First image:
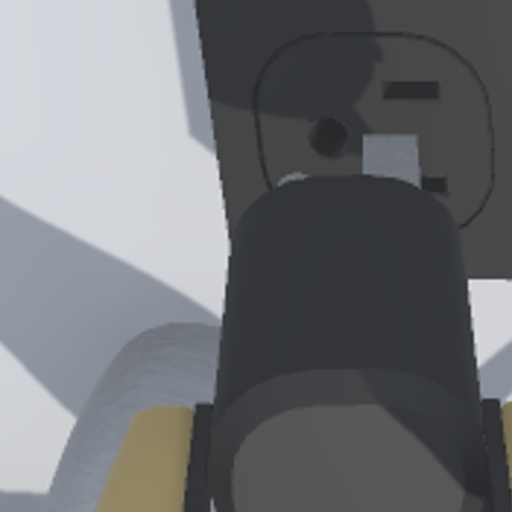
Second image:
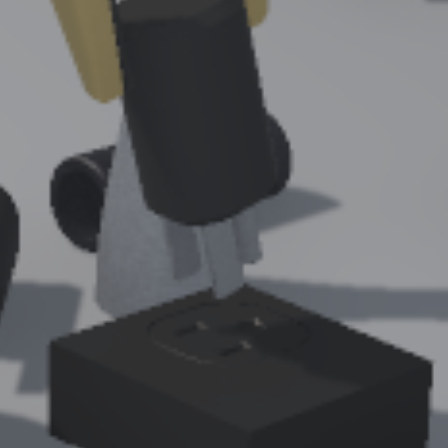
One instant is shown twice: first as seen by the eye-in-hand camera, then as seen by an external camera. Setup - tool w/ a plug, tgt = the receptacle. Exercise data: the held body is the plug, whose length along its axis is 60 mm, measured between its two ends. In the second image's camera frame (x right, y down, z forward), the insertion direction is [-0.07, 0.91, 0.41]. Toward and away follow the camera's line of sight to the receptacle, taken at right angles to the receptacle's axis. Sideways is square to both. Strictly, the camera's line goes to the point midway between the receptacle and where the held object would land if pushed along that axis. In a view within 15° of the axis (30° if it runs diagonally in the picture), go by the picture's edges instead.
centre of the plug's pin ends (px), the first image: (346, 188)
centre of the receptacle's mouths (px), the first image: (372, 138)
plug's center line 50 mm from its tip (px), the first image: (347, 428)
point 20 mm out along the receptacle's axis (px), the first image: (331, 208)
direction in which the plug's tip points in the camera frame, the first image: [-0.01, -0.53, 0.85]
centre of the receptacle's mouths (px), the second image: (228, 332)
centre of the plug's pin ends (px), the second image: (228, 272)
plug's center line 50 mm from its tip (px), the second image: (181, 45)
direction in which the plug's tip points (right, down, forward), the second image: [0.14, 0.84, 0.53]
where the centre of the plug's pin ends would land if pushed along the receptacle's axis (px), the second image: (226, 330)
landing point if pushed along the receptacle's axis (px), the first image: (371, 145)

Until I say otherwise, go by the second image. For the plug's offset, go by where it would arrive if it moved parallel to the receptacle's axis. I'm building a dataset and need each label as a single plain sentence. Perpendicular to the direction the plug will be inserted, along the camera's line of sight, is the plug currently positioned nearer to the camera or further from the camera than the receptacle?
It is positioned further from the camera.

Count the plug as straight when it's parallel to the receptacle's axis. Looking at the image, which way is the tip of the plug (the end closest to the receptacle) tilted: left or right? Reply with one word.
right

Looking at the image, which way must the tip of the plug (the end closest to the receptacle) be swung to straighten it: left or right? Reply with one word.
left

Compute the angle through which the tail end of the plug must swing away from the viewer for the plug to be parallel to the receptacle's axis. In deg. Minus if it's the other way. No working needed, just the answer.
8

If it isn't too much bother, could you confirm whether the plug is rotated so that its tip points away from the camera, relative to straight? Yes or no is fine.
Yes

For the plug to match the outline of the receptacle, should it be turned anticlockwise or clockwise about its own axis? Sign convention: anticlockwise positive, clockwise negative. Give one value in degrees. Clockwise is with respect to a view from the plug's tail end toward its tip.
5

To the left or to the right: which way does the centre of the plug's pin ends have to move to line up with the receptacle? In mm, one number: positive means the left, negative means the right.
-0.5
